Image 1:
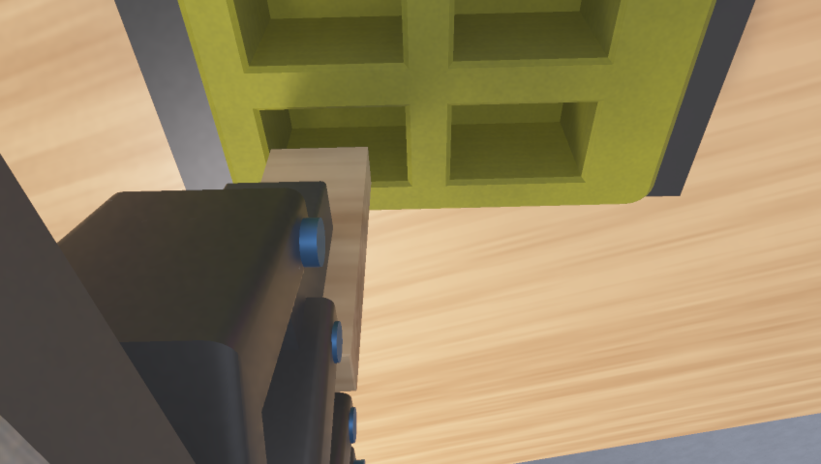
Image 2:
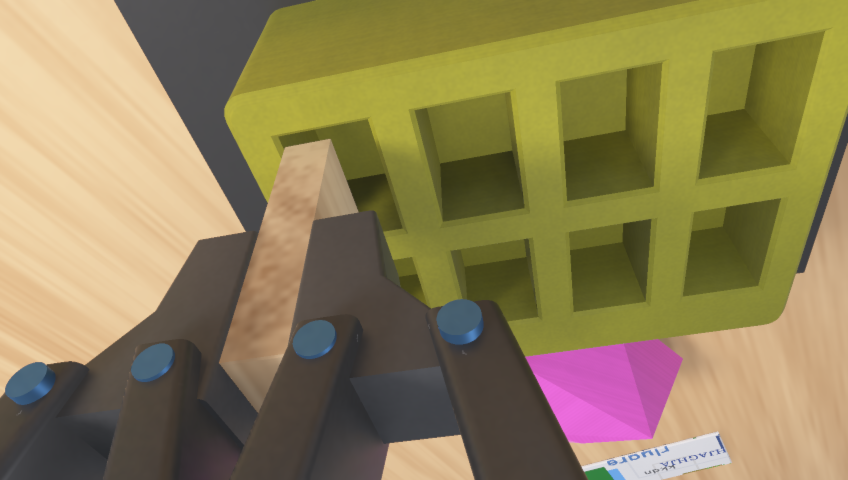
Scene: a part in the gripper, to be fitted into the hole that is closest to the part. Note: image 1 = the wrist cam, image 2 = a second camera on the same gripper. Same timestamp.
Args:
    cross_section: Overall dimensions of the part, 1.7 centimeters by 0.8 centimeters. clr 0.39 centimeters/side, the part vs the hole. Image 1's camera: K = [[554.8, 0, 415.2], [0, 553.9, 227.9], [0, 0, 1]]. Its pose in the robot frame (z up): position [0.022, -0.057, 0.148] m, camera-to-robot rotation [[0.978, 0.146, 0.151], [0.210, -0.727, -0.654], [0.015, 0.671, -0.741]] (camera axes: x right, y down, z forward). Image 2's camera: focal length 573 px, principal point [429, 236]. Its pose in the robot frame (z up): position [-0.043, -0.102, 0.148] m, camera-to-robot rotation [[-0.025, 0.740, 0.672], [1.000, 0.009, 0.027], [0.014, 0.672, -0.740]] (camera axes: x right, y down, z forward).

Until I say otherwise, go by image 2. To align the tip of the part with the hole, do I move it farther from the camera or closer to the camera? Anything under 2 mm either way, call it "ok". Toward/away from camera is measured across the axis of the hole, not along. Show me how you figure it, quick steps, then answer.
Image 2: tip at [324, 182], hole at [344, 188]
Image 1: tip at [322, 165], hole at [337, 149]
Let g be the gap along the axis, d the offset away from image 2's camera, and s the offset to the right in image 2
s ≈ -3.7 mm
In image 2 it looks -0.5 mm out along the axis: 0.62 g + 0.79 d + 0.02 s = -0.5
In image 1 it looks -2.1 mm across the axis (right is positive): 0.98 d + 0.21 s = -2.1
Solving: g = 1.0 mm, d = -1.3 mm
So: ok
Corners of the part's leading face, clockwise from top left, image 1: [271, 148], [367, 146], [371, 182], [279, 184]
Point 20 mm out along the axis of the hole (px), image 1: [325, 224]
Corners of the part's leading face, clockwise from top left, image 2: [285, 146], [330, 138], [359, 214], [318, 221]
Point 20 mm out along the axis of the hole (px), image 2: [331, 266]
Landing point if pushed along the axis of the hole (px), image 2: [325, 178]
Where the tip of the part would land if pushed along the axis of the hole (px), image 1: [323, 162]
